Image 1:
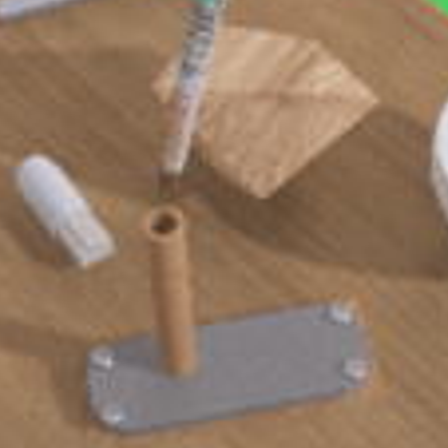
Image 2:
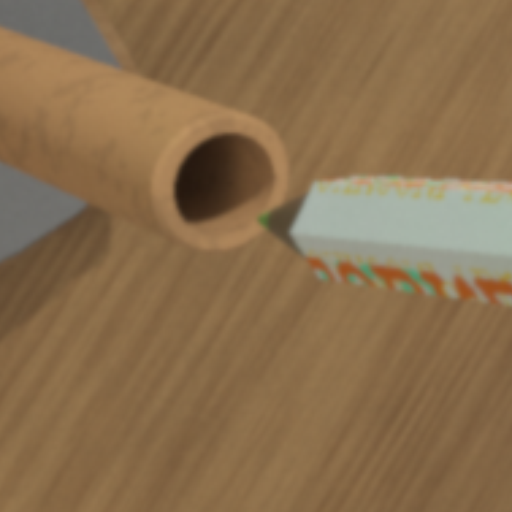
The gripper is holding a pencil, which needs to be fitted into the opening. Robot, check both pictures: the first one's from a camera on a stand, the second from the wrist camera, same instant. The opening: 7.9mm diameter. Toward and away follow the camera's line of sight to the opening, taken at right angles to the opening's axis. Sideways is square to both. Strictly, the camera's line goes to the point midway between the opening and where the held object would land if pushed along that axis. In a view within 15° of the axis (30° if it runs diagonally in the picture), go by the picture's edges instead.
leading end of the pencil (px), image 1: [162, 194]
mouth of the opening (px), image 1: [163, 223]
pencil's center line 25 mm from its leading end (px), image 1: [176, 137]
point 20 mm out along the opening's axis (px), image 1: [158, 181]
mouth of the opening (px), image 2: [224, 184]
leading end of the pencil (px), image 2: [262, 219]
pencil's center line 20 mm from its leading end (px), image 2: [384, 230]
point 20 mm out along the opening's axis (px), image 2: [358, 239]
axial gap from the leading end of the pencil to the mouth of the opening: 11 mm
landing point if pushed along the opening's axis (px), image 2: [195, 191]
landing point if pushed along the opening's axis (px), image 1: [165, 216]
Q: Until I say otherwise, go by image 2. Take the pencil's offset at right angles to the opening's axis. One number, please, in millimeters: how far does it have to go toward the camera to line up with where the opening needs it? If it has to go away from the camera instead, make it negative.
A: -2 mm
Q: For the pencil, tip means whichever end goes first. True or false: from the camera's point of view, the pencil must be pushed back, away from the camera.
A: True
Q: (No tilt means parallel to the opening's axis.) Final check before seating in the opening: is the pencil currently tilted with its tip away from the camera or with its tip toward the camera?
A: It is tilted with its tip 9° away from the camera.
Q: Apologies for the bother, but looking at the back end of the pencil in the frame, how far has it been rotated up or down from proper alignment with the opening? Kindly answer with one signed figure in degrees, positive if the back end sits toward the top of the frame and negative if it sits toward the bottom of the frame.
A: +7°
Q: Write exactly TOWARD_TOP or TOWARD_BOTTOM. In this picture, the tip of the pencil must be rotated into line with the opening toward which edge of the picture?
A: TOWARD_TOP
